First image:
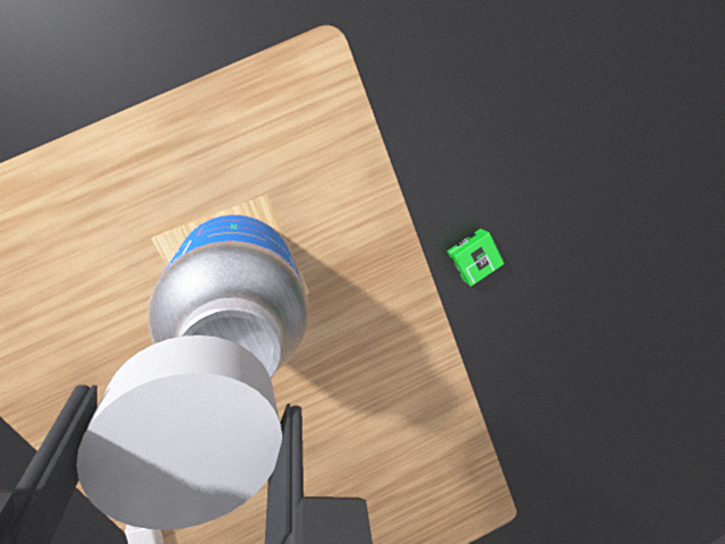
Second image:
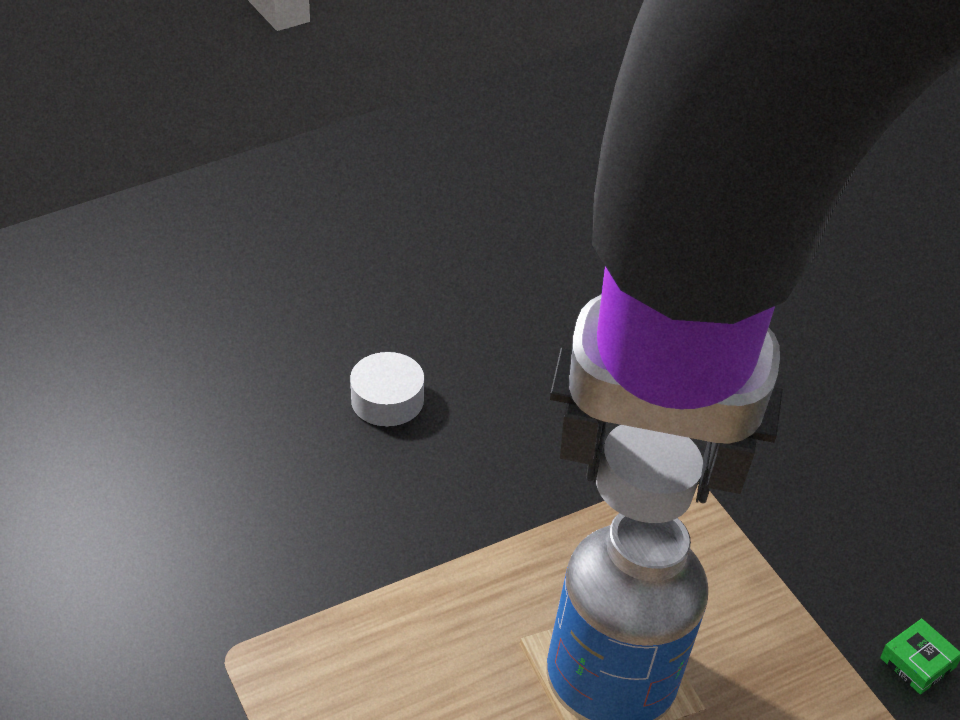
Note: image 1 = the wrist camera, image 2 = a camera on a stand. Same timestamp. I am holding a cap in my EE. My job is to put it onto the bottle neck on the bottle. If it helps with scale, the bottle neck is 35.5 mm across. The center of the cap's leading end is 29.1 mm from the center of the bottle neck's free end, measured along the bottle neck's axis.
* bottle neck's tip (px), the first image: (230, 355)
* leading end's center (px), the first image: (194, 406)
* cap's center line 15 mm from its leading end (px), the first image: (189, 445)
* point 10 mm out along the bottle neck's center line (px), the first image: (228, 371)
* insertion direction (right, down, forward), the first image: [-0.28, -0.30, 0.91]
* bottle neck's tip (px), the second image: (650, 535)
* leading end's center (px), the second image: (644, 485)
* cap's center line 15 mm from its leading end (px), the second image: (652, 461)
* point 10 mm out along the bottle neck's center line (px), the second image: (654, 520)
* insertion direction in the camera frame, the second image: [-0.10, 0.73, 0.67]
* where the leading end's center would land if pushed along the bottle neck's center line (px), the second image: (632, 530)
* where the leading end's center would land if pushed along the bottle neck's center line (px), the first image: (205, 352)

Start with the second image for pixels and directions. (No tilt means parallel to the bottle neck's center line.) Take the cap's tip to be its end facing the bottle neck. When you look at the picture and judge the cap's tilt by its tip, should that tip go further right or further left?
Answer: The tip should go further right.

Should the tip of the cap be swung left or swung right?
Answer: It should be swung right.

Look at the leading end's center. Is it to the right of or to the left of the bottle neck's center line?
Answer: left

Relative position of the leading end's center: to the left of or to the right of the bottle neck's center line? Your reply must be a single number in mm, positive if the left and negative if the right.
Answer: +8.2

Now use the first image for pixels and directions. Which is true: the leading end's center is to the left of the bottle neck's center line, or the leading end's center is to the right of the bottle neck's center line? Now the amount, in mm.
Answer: left, 8.2 mm

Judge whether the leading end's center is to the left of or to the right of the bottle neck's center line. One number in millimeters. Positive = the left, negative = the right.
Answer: +8.2
